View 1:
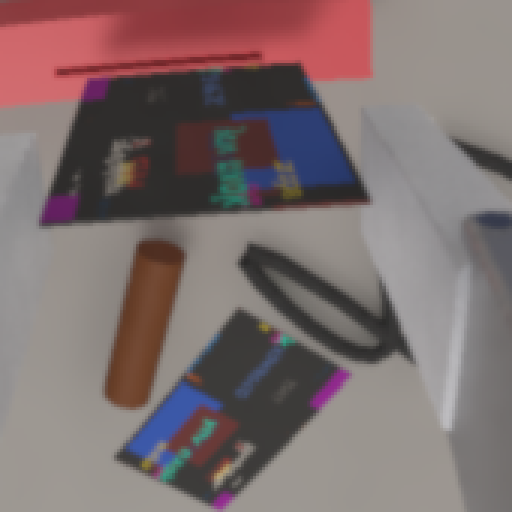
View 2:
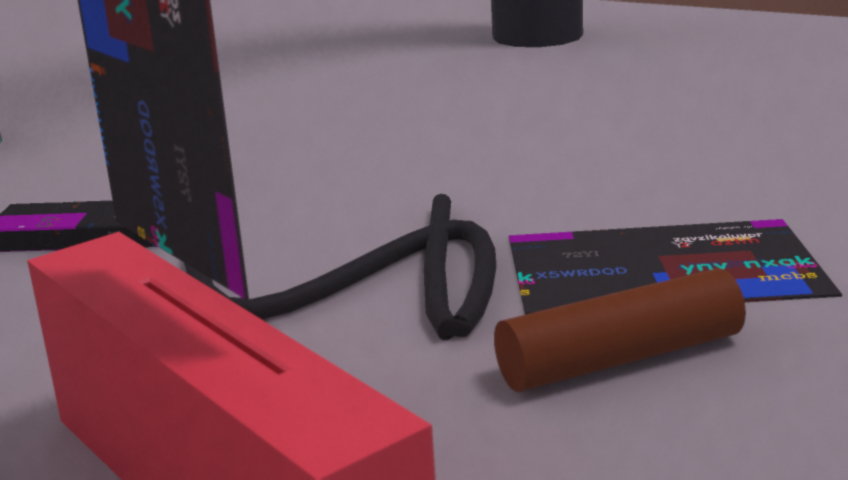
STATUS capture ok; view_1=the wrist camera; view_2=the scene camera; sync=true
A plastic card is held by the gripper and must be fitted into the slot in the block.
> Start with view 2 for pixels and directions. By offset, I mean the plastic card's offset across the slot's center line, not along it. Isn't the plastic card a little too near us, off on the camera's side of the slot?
No
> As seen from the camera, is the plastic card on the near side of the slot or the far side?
far
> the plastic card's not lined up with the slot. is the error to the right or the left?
to the left
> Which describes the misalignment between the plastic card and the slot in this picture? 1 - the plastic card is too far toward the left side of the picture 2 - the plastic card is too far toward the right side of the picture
1
